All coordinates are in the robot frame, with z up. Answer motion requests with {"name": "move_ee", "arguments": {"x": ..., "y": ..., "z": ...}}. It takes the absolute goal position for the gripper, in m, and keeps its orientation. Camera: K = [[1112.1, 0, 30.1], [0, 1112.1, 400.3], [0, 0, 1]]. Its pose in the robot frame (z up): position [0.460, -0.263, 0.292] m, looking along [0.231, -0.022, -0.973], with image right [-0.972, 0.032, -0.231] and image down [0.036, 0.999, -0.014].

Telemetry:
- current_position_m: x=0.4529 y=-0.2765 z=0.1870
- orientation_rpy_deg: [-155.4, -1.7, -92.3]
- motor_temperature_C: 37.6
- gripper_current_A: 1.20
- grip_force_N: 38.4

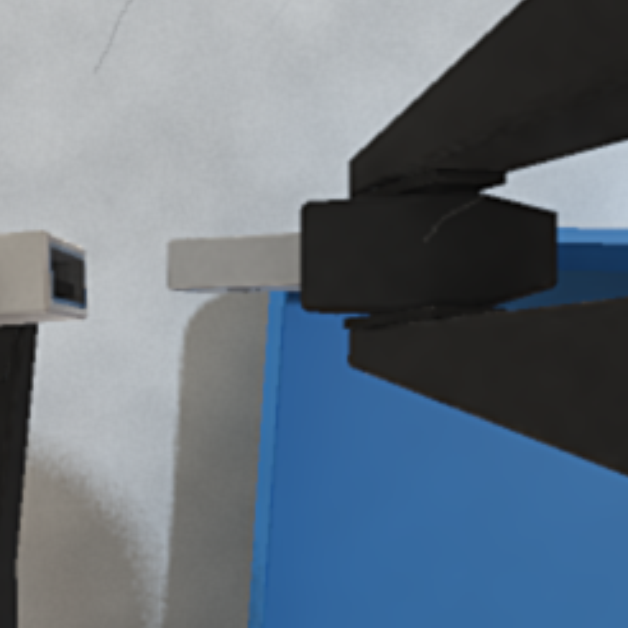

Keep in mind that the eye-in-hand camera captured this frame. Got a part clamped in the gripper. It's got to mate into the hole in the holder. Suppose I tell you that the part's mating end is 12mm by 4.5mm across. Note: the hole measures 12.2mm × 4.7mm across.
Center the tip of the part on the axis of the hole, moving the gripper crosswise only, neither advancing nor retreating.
{"name": "move_ee", "arguments": {"x": 0.4528, "y": -0.2767, "z": 0.1850}}
